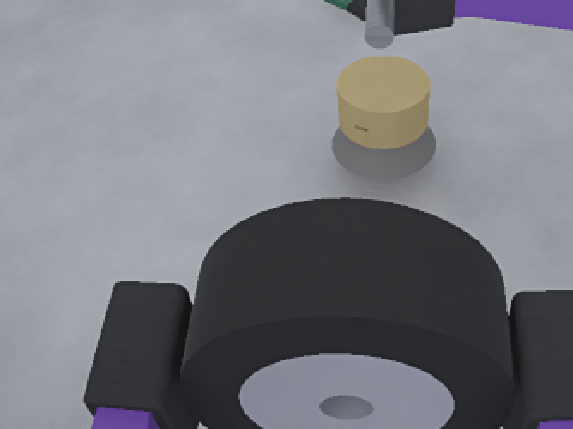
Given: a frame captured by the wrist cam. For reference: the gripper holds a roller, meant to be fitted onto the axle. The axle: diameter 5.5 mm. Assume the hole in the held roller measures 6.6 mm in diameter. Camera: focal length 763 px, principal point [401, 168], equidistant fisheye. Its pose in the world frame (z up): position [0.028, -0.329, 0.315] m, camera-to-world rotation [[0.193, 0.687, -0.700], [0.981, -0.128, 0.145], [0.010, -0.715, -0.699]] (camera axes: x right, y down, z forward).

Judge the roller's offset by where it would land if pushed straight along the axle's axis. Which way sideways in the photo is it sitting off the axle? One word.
left
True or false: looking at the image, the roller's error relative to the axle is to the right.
False
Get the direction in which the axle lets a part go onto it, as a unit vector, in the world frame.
[-0.98, 0.19, 0.01]
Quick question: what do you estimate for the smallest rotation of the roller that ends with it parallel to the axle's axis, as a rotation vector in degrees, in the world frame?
[0, 0, 0]
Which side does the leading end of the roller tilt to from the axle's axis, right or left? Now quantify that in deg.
0°
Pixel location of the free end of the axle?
[379, 37]
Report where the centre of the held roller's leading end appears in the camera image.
[351, 296]
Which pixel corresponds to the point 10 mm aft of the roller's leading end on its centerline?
[348, 360]
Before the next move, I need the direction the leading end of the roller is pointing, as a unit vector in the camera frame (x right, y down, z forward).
[0.00, -0.71, 0.70]
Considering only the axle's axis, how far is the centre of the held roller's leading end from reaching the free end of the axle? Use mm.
59 mm
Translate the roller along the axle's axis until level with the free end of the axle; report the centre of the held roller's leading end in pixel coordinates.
[366, 37]
